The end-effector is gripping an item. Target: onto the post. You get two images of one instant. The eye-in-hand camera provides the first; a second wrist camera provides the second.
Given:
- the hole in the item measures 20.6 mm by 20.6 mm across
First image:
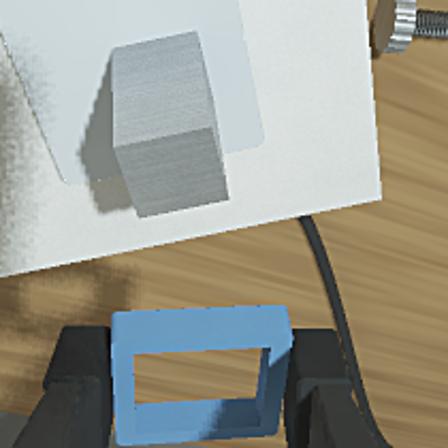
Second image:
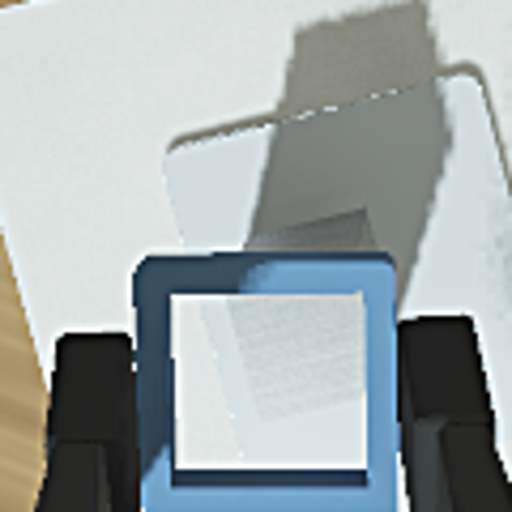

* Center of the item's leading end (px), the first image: (197, 362)
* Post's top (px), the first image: (173, 174)
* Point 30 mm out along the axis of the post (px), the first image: (183, 289)
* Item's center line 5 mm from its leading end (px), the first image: (200, 387)
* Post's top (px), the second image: (309, 340)
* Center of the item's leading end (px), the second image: (270, 376)
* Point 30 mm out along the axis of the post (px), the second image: (294, 407)
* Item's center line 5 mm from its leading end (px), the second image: (266, 389)
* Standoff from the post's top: 40 mm
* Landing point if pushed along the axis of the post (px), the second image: (294, 290)
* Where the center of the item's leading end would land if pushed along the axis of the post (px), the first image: (182, 200)
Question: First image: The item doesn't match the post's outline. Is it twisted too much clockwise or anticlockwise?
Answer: clockwise
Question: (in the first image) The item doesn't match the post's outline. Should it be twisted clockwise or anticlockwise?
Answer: anticlockwise
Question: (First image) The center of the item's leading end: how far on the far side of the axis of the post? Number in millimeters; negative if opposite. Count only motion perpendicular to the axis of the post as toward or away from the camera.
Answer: 7
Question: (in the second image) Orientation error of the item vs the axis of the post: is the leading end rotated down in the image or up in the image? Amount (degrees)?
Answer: 0.0°
